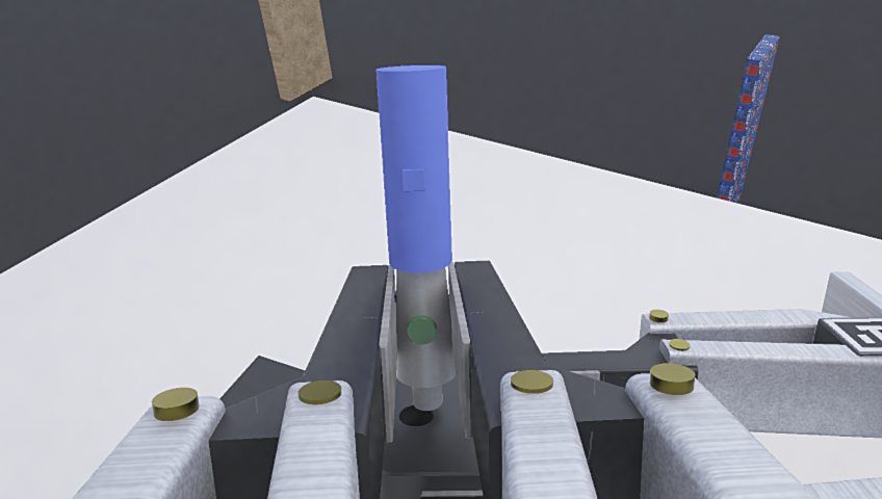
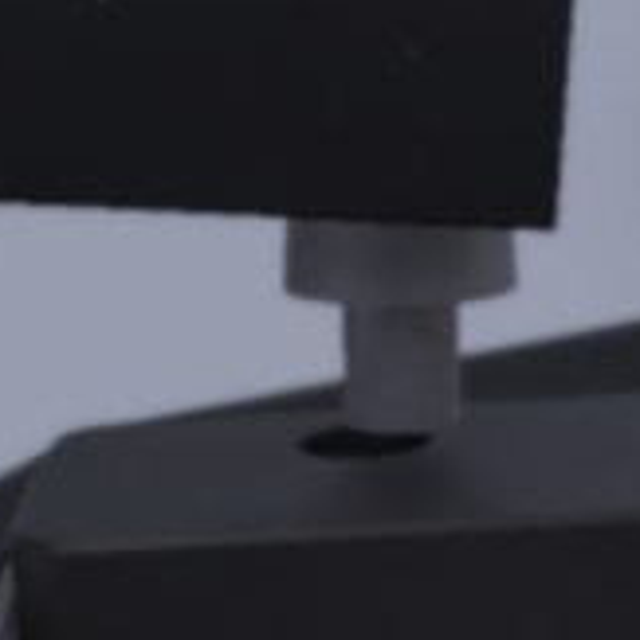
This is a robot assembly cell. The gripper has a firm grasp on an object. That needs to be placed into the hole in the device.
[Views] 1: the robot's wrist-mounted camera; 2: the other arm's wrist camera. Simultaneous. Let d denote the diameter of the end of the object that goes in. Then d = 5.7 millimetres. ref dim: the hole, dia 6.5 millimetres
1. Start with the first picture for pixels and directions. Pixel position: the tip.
[427, 402]
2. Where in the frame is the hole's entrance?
[416, 415]
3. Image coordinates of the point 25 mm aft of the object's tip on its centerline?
[421, 282]
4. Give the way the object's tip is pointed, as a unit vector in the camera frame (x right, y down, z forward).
[0.04, 0.94, 0.33]
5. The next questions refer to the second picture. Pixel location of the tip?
[401, 421]
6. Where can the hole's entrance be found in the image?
[364, 440]
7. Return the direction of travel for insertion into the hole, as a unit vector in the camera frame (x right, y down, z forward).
[0.04, 0.97, 0.26]
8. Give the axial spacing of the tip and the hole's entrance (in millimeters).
1.5
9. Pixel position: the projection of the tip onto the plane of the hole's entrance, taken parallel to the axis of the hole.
[403, 450]
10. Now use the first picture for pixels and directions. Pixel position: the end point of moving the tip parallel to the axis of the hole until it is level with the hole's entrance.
[427, 409]
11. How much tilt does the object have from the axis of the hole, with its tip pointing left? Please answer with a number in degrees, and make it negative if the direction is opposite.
-2
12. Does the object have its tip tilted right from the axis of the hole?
Yes
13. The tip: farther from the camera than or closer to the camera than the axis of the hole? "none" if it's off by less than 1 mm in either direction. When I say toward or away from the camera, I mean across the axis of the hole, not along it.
Farther
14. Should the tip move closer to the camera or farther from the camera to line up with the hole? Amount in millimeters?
1.9 mm closer
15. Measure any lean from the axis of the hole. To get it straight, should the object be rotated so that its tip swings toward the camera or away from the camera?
Away from the camera
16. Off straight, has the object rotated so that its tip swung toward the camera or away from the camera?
Toward the camera
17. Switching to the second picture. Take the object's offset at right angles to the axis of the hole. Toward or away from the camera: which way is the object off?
Toward the camera
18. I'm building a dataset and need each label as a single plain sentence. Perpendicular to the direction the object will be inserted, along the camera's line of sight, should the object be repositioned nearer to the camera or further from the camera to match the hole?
It should be repositioned further from the camera.
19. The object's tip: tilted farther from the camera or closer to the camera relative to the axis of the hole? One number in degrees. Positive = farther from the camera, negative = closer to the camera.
-2
